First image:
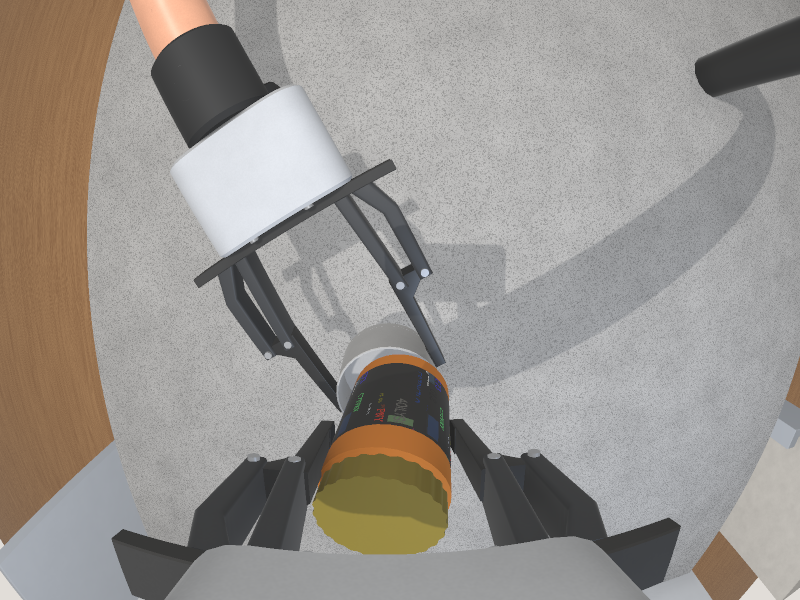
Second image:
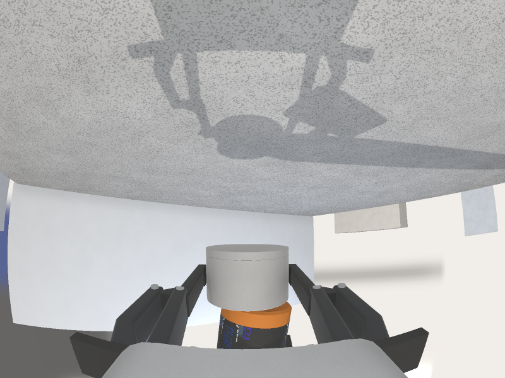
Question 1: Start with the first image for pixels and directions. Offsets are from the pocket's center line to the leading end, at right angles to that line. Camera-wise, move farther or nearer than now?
Farther
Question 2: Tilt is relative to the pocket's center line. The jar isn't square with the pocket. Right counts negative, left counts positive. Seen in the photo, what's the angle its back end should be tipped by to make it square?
-8°
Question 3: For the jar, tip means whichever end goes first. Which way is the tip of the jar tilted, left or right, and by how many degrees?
Right, 8 degrees
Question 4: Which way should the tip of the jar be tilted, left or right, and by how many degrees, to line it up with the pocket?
Left, 8 degrees
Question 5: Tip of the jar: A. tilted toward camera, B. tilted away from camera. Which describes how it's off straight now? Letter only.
A
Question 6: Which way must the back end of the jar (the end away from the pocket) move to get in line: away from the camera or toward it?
Toward it
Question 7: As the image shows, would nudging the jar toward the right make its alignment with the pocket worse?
Yes
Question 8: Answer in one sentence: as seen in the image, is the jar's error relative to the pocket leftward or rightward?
Its error is rightward.
